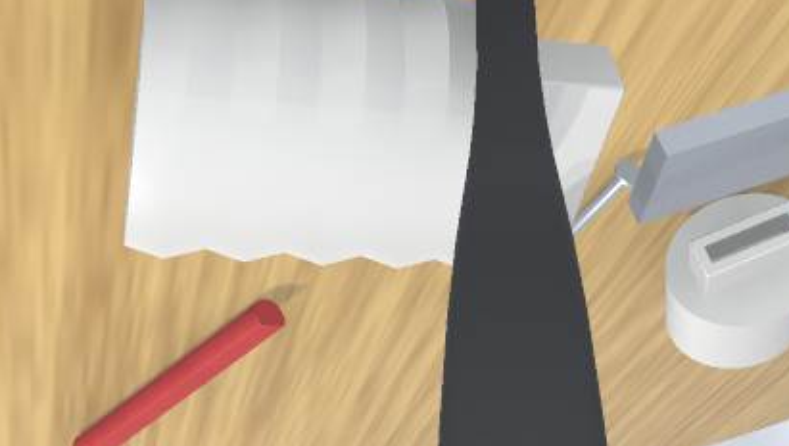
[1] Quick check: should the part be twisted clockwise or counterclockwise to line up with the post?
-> clockwise
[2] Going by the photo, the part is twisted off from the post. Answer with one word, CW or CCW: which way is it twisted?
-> CCW
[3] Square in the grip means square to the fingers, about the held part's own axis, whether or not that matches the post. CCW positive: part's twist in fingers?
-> +1.7°
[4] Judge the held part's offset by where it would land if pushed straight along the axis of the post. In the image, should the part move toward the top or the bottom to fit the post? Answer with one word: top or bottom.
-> bottom
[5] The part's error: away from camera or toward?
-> Away from the camera.
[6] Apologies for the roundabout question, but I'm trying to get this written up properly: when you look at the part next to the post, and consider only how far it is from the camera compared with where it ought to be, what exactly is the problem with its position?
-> It's too far from the camera
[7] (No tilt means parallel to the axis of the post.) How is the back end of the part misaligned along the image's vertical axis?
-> Tilted up
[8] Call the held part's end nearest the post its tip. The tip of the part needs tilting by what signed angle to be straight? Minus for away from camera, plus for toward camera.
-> +5.7°
